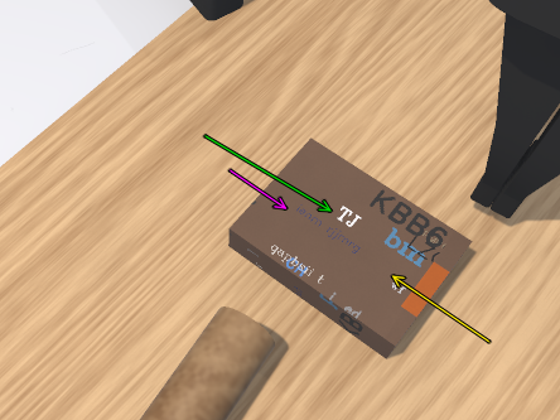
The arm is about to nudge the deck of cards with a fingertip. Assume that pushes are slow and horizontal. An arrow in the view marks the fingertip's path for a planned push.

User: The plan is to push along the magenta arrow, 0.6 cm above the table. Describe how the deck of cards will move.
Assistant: It slides along with almost no turn.
